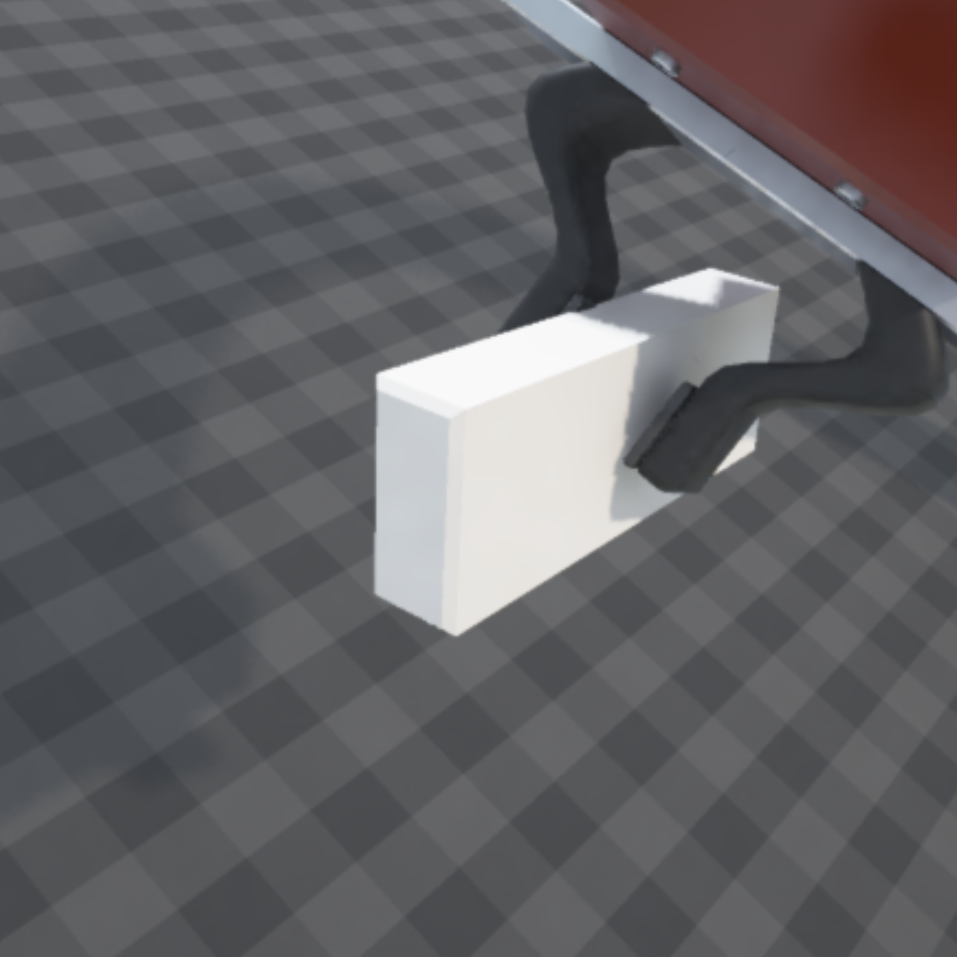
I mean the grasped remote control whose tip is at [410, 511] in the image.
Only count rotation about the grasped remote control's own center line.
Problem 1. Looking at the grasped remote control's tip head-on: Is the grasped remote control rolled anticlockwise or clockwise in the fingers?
anticlockwise
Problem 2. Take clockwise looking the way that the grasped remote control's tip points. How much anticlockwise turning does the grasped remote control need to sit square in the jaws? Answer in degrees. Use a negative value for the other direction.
+21.2
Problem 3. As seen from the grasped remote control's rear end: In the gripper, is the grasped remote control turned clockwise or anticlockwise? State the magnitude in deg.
clockwise, 21.2°
